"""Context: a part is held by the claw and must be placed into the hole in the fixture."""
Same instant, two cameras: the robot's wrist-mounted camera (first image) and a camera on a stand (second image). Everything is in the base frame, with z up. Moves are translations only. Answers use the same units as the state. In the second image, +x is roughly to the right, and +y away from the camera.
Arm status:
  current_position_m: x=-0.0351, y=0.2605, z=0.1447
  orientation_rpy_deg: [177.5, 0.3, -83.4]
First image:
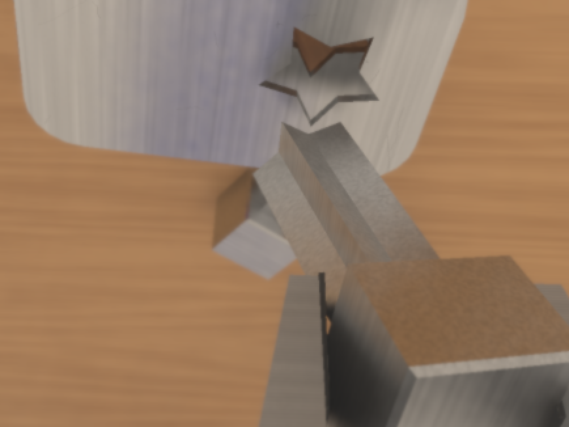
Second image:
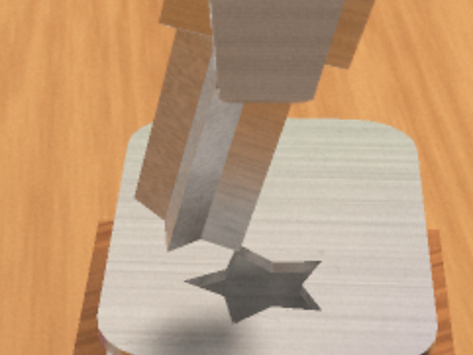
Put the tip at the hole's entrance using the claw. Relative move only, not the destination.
x=0.0117, y=-0.0025, z=-0.0114
